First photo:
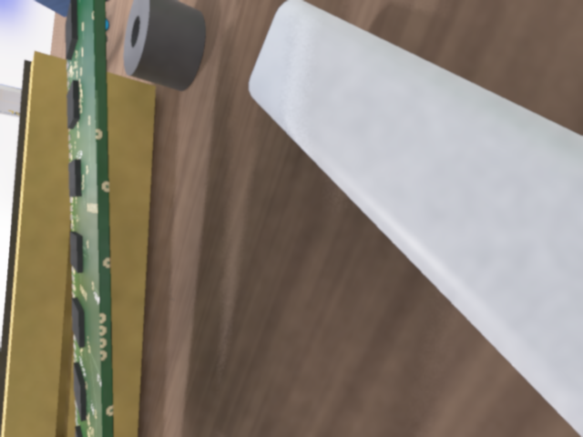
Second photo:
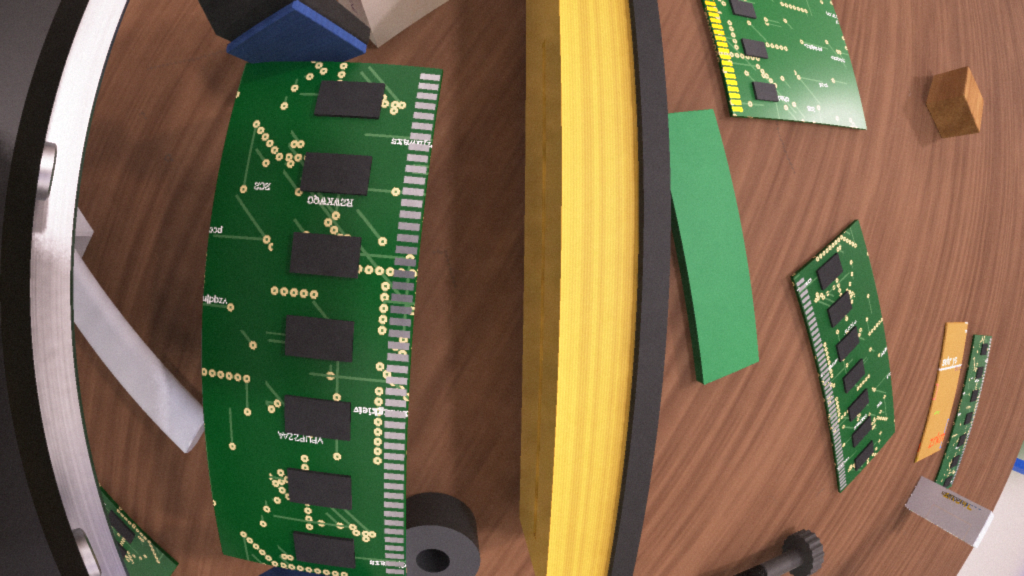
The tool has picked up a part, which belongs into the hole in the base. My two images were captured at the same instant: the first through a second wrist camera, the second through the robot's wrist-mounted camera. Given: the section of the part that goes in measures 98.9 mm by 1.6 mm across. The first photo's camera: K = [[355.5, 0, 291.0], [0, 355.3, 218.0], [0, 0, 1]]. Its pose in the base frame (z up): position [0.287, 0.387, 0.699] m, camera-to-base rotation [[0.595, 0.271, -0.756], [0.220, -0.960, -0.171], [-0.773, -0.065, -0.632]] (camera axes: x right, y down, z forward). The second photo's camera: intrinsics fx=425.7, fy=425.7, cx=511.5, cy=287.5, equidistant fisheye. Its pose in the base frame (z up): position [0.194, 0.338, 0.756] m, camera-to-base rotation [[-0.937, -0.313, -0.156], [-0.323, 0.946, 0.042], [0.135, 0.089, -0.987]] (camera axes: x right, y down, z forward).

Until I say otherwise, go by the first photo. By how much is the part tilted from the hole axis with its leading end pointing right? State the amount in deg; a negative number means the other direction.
2.6
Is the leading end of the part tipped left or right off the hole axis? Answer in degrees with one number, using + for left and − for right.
-2.6
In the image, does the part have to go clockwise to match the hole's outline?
Yes.
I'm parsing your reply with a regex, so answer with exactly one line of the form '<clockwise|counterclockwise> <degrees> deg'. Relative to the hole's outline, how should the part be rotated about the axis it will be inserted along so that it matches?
clockwise 5.1 deg
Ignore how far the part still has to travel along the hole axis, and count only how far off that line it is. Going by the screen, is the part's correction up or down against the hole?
The correction is down on the screen.
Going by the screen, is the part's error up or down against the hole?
The error is up on the screen.
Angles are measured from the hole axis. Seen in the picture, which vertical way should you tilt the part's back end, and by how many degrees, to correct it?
Up, 5.2°
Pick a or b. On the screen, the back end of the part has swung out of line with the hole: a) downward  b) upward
a
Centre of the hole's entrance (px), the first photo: [73, 263]
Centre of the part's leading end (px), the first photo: [75, 244]
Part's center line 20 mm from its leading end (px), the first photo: [86, 255]
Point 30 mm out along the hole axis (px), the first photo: [94, 271]
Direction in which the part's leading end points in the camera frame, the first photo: [-0.60, -0.04, 0.80]
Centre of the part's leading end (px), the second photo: [412, 342]
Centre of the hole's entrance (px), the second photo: [542, 306]
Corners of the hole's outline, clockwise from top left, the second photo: [545, 45], [536, 535], [533, 528], [542, 51]
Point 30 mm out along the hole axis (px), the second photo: [372, 306]
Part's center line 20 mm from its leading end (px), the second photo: [299, 331]
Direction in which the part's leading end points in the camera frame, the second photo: [0.98, 0.09, 0.18]
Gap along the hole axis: 22.9 mm
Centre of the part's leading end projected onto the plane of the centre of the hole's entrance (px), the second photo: [545, 341]
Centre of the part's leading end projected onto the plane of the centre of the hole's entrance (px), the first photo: [62, 243]
